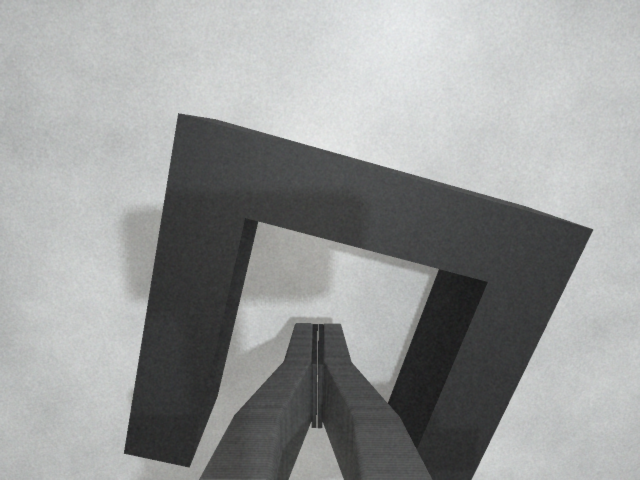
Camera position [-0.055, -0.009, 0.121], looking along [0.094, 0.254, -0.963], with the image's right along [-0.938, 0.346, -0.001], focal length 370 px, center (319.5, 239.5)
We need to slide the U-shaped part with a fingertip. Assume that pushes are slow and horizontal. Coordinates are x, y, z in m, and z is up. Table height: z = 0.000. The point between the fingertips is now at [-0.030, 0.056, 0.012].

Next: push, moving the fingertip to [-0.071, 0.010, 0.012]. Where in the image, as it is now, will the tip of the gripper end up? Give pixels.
[395, 180]

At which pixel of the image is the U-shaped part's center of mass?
[343, 296]

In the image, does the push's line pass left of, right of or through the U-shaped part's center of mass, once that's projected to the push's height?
Through it

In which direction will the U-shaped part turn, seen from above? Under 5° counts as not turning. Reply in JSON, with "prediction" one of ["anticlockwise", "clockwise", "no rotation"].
{"prediction": "no rotation"}
